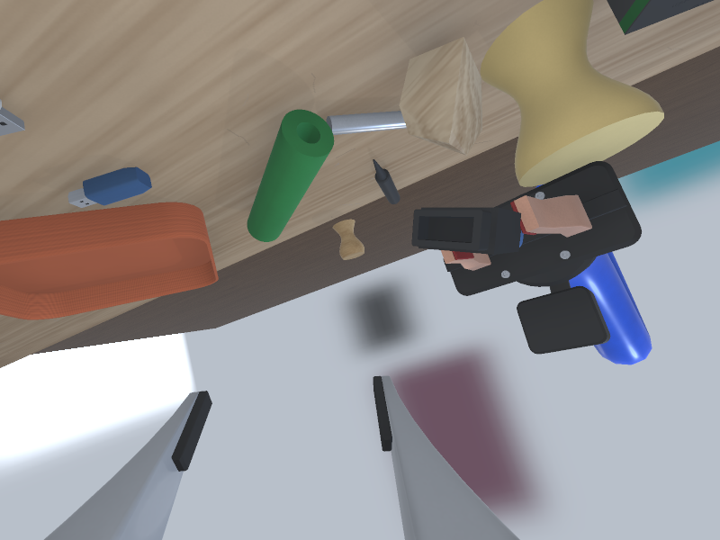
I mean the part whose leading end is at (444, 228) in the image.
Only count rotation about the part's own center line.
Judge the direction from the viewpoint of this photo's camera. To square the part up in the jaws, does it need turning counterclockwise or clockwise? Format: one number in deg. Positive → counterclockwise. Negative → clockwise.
26

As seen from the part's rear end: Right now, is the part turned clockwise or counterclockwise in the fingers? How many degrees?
Counterclockwise, 26 degrees
